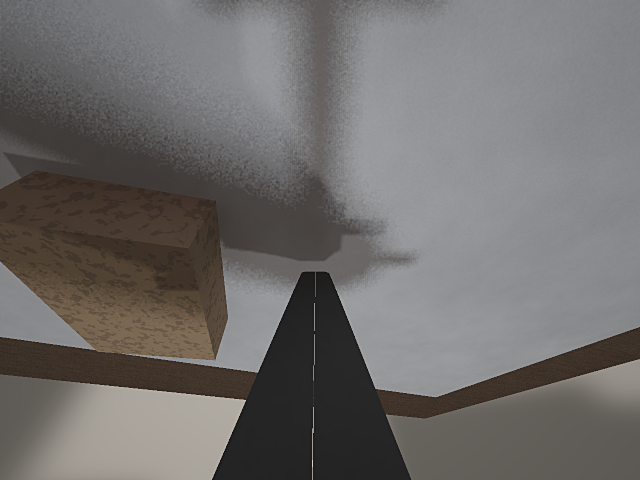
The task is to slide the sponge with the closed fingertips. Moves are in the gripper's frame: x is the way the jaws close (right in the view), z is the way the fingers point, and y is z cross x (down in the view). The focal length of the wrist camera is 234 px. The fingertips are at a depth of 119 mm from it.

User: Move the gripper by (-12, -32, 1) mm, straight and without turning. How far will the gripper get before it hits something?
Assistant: All the way
